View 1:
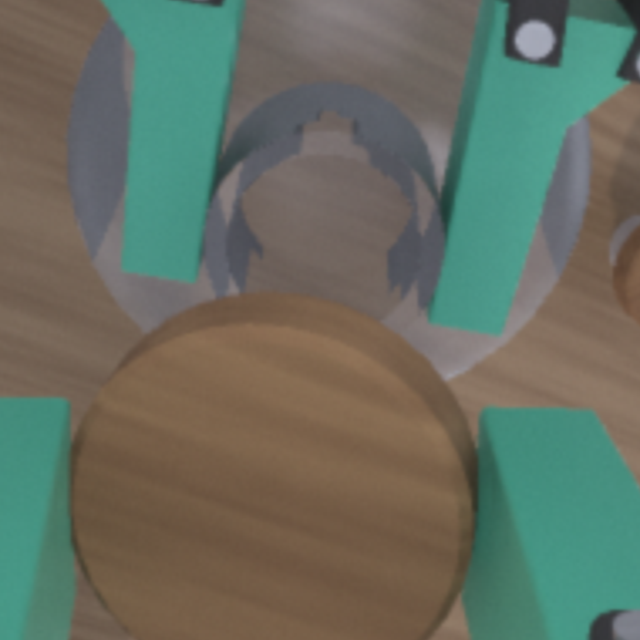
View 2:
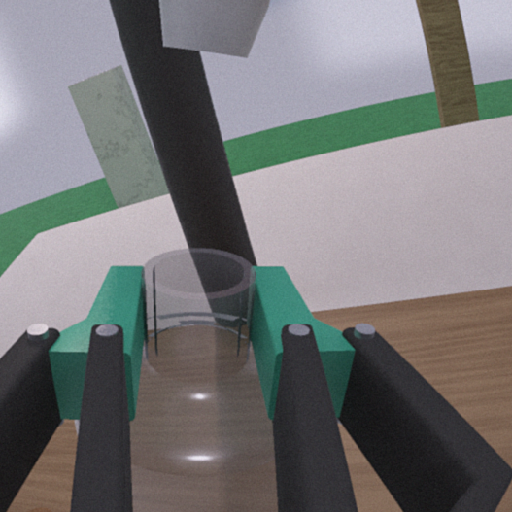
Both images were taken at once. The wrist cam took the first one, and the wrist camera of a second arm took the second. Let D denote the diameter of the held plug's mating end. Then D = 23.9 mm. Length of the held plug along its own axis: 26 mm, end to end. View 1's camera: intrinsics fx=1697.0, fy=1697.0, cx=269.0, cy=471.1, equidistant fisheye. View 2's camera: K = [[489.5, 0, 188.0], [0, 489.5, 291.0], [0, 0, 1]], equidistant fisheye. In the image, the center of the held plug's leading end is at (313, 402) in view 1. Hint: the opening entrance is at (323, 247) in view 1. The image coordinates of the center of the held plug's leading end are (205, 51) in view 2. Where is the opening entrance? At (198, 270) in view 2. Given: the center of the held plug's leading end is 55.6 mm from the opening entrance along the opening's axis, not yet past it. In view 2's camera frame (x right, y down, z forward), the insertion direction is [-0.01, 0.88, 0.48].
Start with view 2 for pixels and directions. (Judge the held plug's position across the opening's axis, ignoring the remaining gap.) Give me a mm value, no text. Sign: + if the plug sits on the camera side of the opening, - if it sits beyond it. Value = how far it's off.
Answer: 4
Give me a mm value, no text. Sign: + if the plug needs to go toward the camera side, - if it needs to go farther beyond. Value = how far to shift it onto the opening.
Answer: -4
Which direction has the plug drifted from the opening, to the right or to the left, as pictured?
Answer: It has drifted to the right.
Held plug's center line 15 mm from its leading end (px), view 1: (285, 470)
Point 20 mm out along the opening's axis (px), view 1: (320, 305)
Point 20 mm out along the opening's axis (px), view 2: (199, 198)
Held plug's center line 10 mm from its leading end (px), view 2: (212, 8)
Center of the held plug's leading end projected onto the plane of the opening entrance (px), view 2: (201, 278)
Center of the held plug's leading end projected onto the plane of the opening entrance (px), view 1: (324, 216)
